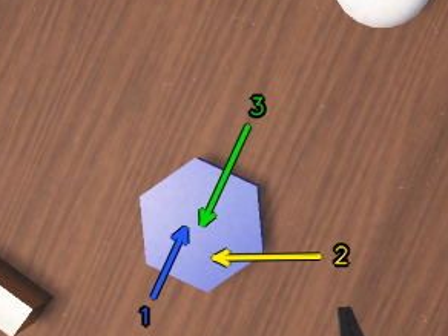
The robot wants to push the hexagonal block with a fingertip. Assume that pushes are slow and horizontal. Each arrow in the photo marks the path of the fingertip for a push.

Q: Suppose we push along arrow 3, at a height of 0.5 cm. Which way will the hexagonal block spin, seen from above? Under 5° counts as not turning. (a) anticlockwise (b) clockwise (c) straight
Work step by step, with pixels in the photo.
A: The push goes from (247, 126) to (202, 223).
In the photo, it goes mostly down.
The center of mass is at (203, 223).
The push's line passes through the center of mass.
Pushing down, through the center of mass, slides it with almost no turn.
Answer: c
